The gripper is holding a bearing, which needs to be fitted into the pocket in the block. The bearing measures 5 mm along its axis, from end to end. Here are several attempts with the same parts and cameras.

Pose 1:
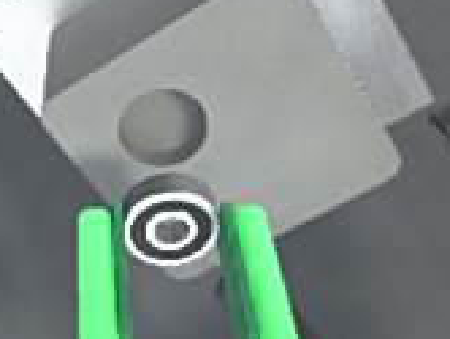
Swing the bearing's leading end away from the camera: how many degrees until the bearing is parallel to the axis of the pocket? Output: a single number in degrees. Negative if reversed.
5.4
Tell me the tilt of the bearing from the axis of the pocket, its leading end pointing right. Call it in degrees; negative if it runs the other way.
-0.4
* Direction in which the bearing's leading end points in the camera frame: [-0.02, -0.65, 0.76]

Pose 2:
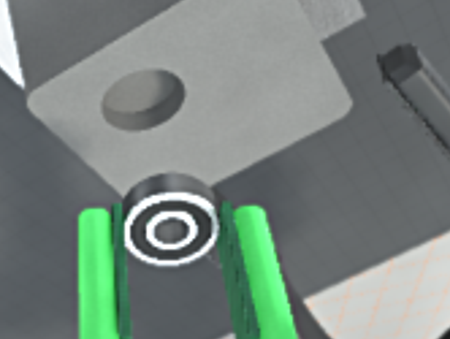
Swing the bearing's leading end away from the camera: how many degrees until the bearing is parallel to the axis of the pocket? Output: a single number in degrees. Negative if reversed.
-13.3
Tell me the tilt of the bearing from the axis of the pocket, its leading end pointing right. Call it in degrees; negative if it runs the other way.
6.3
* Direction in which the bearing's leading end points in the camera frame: [-0.02, -0.65, 0.76]

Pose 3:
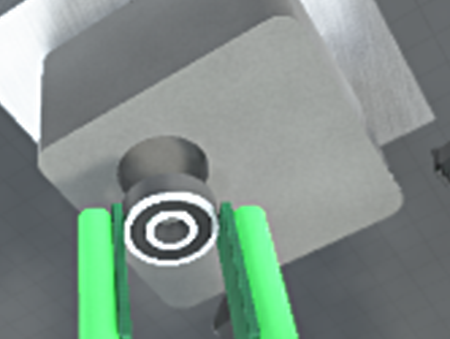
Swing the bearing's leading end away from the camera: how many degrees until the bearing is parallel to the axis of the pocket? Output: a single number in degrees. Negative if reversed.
0.0
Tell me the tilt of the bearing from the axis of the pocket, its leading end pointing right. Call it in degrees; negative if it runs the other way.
0.0
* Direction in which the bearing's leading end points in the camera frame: [-0.02, -0.65, 0.76]
